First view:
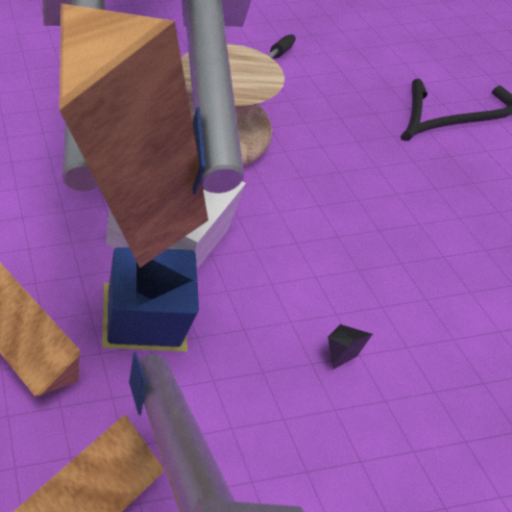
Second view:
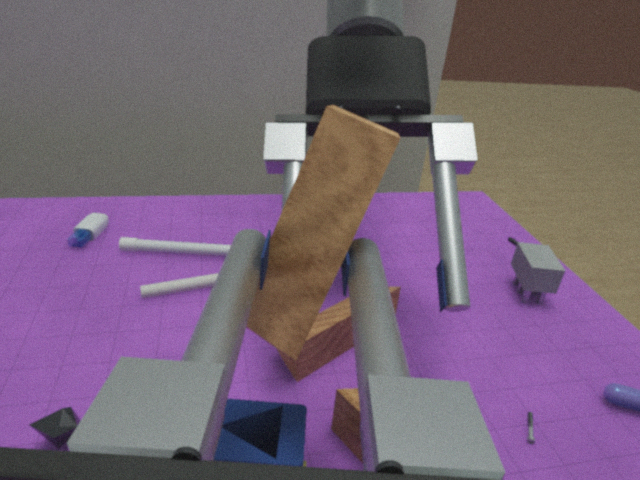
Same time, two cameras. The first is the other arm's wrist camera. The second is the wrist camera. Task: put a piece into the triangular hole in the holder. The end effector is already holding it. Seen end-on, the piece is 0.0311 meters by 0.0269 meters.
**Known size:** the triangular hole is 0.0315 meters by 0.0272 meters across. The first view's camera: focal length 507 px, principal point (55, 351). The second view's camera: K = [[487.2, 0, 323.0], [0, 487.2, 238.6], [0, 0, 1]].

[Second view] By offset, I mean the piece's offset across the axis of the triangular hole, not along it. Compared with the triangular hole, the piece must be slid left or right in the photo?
Left

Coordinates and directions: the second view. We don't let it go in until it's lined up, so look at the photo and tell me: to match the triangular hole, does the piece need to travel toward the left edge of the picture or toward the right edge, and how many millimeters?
Toward the left edge, 5 mm

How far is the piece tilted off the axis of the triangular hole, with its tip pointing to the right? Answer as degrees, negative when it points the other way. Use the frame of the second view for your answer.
-19.4

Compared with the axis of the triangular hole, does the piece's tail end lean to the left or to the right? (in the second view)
right

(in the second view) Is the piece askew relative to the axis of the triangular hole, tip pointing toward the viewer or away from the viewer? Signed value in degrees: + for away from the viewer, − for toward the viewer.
-7.5

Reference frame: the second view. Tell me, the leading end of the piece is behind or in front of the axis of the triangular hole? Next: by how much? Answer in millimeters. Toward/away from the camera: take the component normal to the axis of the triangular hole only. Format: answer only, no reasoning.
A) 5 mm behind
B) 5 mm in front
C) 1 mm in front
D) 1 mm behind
A

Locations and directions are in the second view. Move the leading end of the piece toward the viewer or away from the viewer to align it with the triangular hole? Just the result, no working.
toward
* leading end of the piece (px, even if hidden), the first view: (161, 229)
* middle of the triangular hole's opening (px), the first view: (155, 278)
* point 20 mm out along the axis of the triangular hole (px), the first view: (162, 255)
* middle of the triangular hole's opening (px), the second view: (259, 428)
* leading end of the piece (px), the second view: (275, 336)
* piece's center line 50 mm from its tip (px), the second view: (324, 228)
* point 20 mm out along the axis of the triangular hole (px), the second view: (261, 392)
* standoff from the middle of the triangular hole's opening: 45 mm
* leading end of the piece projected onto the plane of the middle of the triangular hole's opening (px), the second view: (270, 421)
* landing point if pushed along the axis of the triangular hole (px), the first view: (146, 287)

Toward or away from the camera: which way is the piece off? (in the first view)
Toward the camera

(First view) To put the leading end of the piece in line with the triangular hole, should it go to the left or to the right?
right
